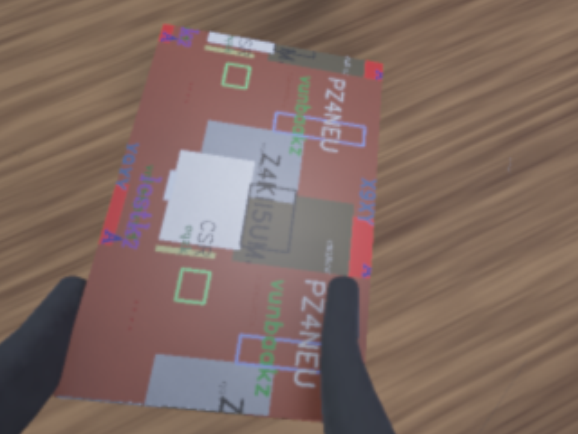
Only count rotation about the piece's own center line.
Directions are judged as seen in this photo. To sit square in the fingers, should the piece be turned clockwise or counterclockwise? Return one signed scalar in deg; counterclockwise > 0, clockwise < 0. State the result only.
+12

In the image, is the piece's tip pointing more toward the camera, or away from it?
away
